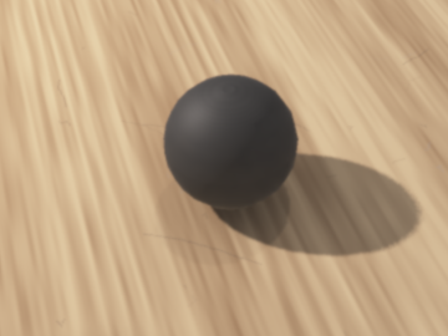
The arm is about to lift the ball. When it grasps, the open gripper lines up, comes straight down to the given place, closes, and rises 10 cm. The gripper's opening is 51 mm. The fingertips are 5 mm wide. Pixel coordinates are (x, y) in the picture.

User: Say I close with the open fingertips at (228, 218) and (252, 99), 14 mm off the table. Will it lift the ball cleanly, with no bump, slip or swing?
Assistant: Yes
